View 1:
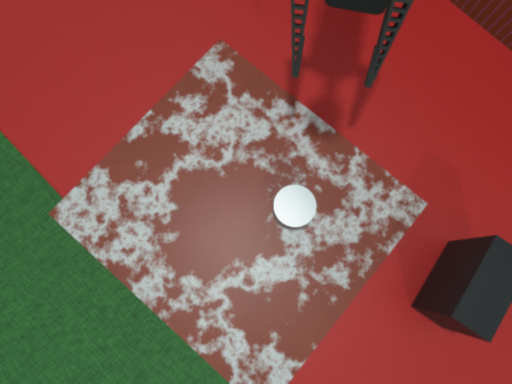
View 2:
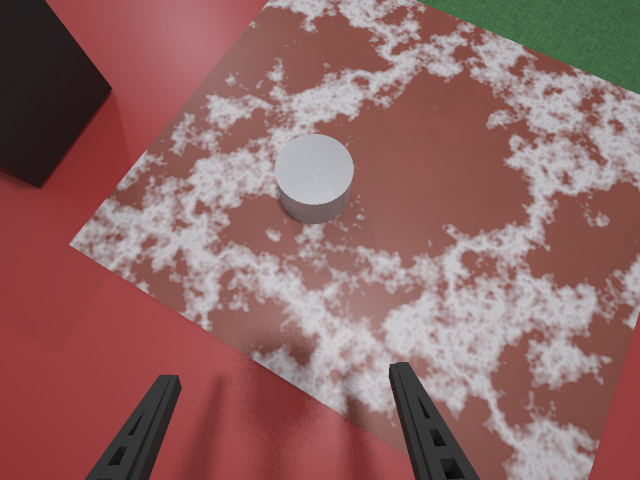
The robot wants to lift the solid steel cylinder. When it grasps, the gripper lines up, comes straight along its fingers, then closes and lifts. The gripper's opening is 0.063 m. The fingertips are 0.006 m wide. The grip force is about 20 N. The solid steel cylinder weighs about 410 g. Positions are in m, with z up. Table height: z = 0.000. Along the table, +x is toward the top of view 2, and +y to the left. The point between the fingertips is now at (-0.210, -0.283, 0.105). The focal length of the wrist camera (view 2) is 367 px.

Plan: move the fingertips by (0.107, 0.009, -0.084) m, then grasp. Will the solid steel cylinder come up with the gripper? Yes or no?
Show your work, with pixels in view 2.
Open fingertips: (235, 183) and (338, 179)
Their height above the table: 0.021 m
Way in: a finger hits the solid steel cylinder at (343, 192).
Answer: No

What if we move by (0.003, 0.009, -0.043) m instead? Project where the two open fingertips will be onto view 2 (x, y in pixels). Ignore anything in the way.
(195, 365) and (347, 357)

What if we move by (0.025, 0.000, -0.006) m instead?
(195, 299) and (381, 290)

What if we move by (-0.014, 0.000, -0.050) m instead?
(219, 408) and (368, 400)

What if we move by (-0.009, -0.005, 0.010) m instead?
(182, 417) and (414, 405)

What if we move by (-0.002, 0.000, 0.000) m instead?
(180, 389) and (389, 377)

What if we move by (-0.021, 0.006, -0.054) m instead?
(204, 426) and (352, 418)

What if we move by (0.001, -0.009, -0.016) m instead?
(224, 374) and (407, 365)

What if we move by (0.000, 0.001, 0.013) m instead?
(161, 383) and (394, 371)
